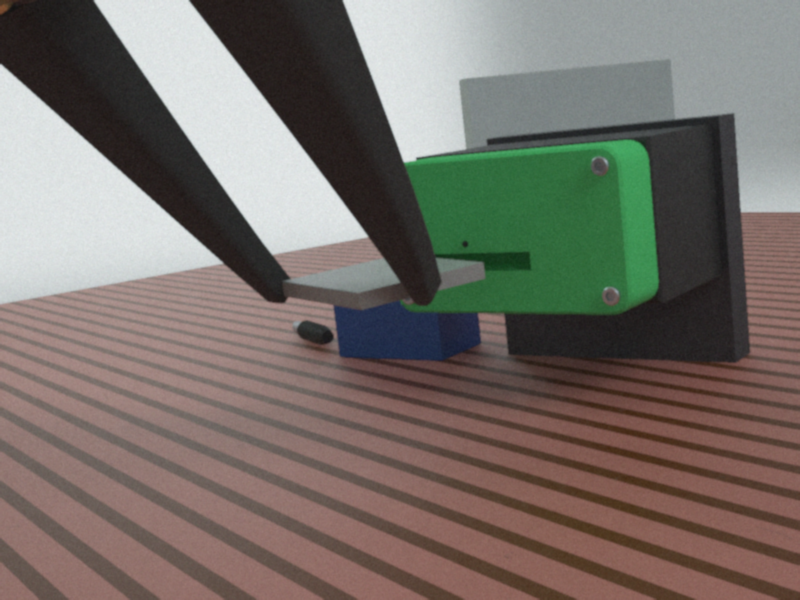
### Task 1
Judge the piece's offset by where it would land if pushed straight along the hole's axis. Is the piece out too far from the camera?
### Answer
No

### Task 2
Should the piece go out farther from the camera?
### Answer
Yes

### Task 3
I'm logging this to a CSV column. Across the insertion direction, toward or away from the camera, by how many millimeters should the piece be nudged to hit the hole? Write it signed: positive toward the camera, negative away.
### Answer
-0.7

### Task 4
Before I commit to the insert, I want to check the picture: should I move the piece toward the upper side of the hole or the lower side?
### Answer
Move it toward the lower side in the picture.

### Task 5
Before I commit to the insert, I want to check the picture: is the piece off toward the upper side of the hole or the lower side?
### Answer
It's off toward the upper side in the picture.

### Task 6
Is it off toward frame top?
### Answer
Yes

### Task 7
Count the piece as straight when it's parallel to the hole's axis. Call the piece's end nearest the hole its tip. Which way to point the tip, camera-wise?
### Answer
Away from the camera.

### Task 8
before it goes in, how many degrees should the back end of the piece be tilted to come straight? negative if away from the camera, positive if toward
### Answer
+20°

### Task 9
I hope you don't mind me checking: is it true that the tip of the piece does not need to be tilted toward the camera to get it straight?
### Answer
Yes
